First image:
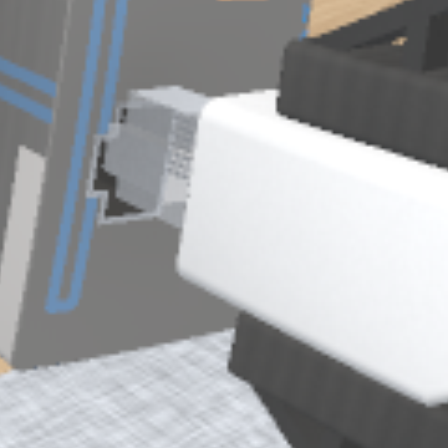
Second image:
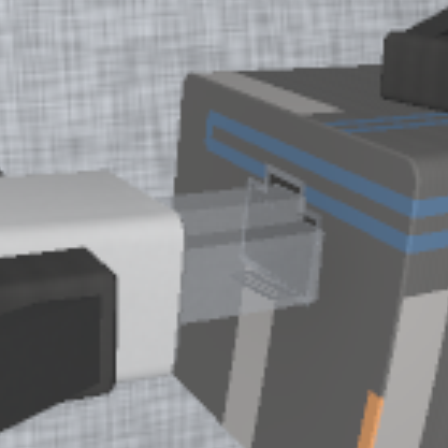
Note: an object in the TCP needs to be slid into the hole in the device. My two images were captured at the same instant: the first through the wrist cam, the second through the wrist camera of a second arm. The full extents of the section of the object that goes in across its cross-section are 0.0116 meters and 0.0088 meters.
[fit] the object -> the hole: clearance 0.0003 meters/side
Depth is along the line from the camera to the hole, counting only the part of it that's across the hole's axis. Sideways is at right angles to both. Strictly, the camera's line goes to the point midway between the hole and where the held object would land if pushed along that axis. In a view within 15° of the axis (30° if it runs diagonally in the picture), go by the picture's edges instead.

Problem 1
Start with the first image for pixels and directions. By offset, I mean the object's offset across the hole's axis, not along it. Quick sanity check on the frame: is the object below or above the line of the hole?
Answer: Above
